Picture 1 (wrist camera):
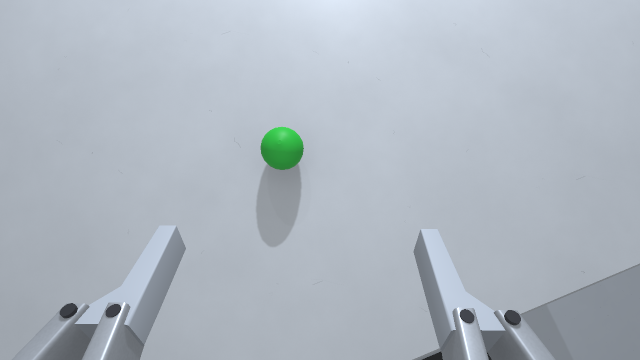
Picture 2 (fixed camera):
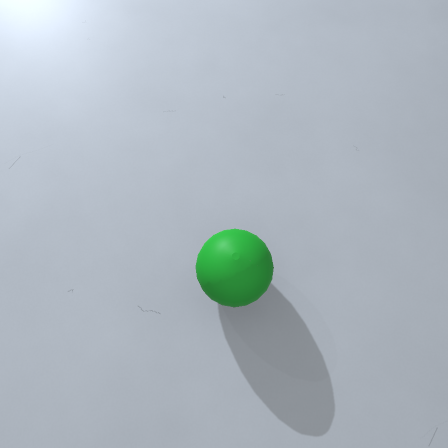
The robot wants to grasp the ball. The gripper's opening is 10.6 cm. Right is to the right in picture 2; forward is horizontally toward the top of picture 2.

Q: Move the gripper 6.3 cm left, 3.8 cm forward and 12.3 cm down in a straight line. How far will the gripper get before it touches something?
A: About 11.4 cm
